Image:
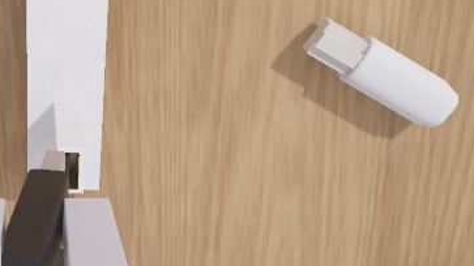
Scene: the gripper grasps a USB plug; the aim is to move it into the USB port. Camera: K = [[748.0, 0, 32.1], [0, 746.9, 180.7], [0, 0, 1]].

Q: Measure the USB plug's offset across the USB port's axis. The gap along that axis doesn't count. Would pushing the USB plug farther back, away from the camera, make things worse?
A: No
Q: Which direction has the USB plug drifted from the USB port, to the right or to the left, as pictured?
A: It has drifted to the left.
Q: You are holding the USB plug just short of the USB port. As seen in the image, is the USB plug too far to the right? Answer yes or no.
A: No
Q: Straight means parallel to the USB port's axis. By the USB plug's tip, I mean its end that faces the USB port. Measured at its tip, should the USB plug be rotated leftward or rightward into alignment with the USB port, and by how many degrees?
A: Leftward, 9.8°
